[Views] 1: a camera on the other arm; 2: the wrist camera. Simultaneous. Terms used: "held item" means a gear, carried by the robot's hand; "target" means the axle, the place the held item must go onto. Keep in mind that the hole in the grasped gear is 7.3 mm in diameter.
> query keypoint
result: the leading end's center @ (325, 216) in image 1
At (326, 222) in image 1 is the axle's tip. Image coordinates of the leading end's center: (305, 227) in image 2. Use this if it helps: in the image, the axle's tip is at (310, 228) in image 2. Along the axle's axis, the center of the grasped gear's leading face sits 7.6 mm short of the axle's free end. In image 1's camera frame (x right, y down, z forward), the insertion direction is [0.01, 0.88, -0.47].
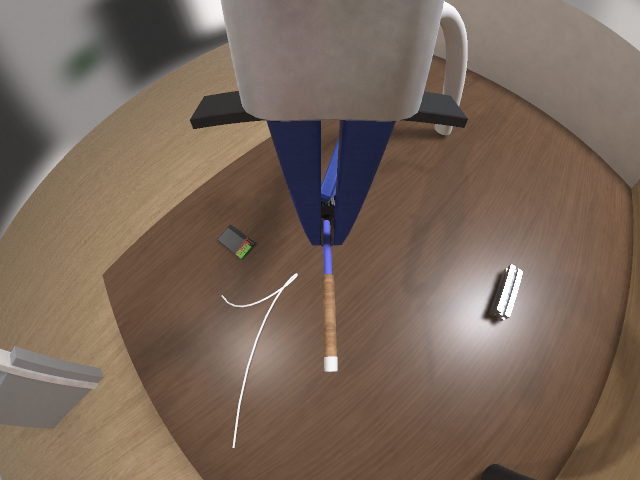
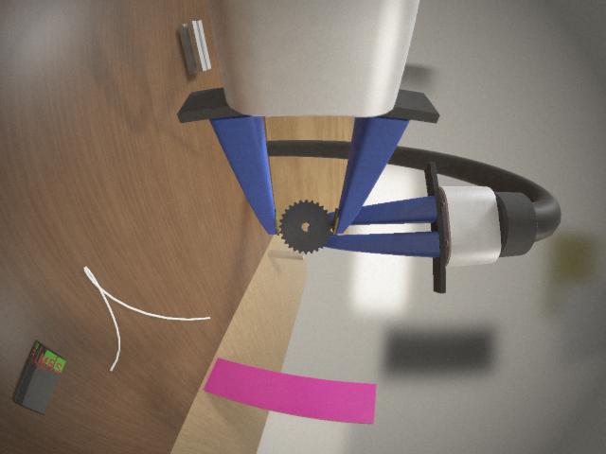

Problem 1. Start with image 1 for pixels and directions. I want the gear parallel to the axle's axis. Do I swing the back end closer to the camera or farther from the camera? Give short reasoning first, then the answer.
Leading end at (325, 216)
10 mm back along its center line: (324, 205)
If it were straight, that would be at (325, 206)
The difference has a component of 1.4 px closer to the camera
At about 0.69 px/mm, that's 1.4 / 0.69 = 2.0 mm
Its back end leans asin(2.0 / 10) = 12° that way, so its leading end points farther from the camera
So: farther

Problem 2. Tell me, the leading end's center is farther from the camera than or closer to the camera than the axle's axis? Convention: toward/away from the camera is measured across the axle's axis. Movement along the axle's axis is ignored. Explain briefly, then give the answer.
Leading end at (325, 216), axle at (326, 222)
Gap along the axis ≈ 7.6 mm
Pushed straight on, it lands at (326, 223)
Its miss has a component of 1.8 px farther from the camera
Scale that way ≈ 0.66 px/mm
Offset = 1.8 / 0.66 = 2.7 mm
So: farther

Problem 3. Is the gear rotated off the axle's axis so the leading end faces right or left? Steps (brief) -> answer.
Leading end at (325, 216)
10 mm back along its center line: (324, 205)
If it were straight, that would be at (325, 206)
The difference has a component of 1.4 px left
At about 1.17 px/mm, that's 1.4 / 1.17 = 1.2 mm
Its back end leans asin(1.2 / 10) = 7° that way, so its leading end points right
So: right
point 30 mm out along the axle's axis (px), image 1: (324, 193)
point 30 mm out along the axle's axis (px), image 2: (304, 222)
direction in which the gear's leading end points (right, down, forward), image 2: [0.00, 0.02, 1.00]
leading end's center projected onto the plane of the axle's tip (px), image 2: (307, 228)

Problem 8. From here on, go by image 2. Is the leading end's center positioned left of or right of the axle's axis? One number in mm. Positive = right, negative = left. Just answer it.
-2.8

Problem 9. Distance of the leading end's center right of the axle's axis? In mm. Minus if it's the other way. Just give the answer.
-2.8
